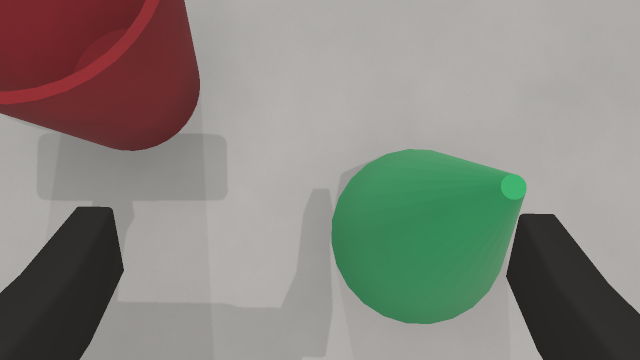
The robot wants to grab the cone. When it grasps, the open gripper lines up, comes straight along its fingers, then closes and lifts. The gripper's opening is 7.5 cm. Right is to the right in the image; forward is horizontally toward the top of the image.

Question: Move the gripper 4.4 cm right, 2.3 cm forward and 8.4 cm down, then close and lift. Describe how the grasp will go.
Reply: It's held firmly, and lifts cleanly.

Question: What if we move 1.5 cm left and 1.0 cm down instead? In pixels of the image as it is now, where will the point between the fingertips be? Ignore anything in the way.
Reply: [241, 247]

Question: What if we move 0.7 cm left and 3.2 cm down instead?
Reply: [284, 253]

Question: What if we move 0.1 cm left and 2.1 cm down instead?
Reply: [310, 250]

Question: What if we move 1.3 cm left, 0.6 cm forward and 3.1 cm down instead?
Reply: [262, 227]
